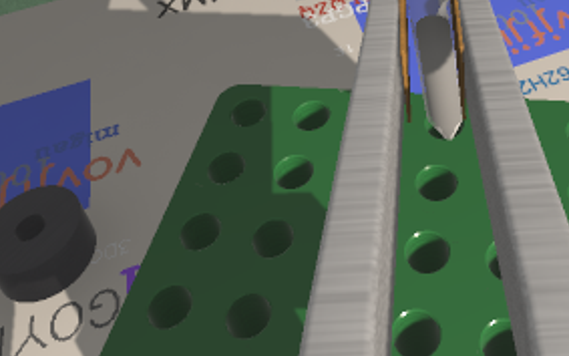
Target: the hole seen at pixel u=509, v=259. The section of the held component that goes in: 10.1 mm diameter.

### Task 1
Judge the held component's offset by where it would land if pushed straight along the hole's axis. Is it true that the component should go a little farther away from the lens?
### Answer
No

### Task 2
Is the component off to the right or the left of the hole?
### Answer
It's off to the left.

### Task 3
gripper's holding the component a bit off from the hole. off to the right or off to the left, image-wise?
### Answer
to the left

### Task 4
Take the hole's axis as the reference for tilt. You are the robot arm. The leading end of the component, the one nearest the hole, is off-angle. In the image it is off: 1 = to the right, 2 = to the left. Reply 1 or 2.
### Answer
1
